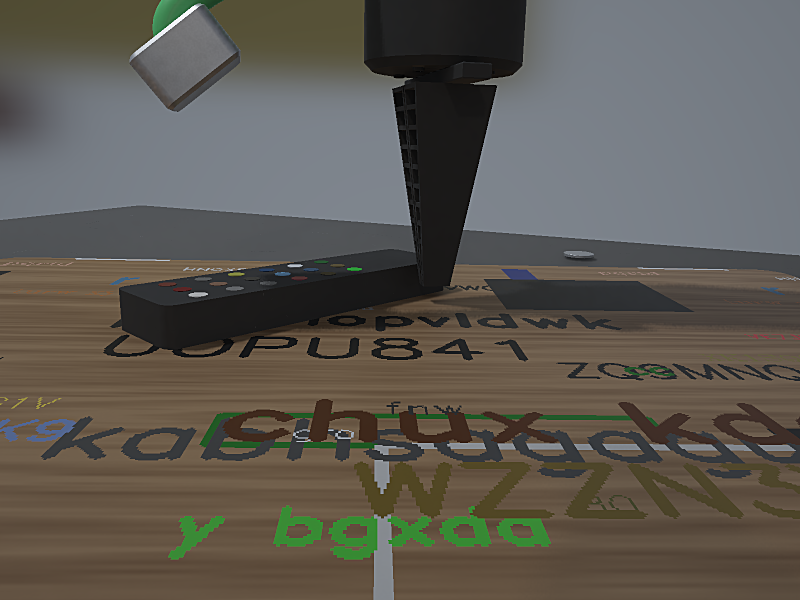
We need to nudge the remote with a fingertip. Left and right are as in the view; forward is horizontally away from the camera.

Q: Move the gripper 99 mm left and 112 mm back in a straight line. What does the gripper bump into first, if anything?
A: Nothing
